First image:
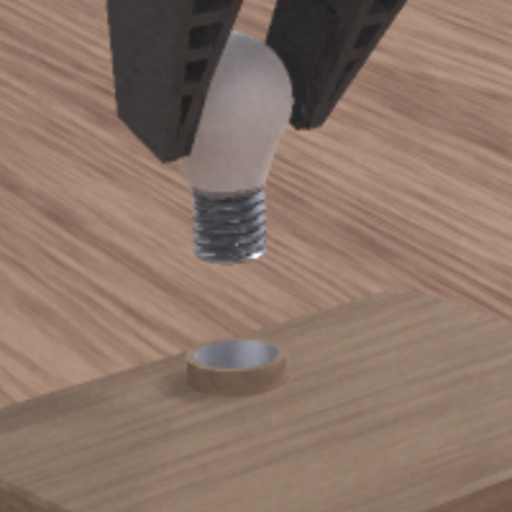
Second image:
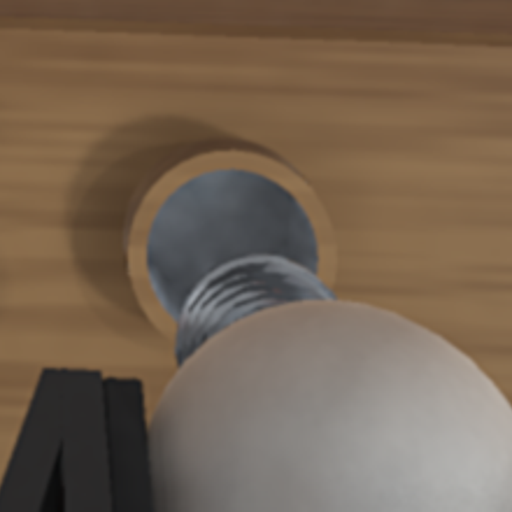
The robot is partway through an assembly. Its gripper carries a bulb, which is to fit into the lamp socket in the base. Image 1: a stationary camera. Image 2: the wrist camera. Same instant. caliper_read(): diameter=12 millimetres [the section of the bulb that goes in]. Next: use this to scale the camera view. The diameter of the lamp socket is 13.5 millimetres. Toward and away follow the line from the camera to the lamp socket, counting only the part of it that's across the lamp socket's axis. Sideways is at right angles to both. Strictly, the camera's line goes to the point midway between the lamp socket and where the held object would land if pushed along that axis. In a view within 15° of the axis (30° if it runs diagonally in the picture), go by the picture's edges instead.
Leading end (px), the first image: (230, 253)
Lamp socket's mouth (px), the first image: (236, 354)
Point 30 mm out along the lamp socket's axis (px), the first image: (229, 175)
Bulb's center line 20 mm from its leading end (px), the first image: (225, 132)
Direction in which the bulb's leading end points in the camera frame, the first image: [0.00, 0.94, 0.33]
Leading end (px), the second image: (260, 339)
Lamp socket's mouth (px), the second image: (232, 256)
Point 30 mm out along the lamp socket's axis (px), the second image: (306, 415)
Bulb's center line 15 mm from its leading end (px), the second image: (302, 435)
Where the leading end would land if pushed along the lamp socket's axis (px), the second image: (224, 258)
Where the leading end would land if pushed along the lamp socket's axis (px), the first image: (234, 355)
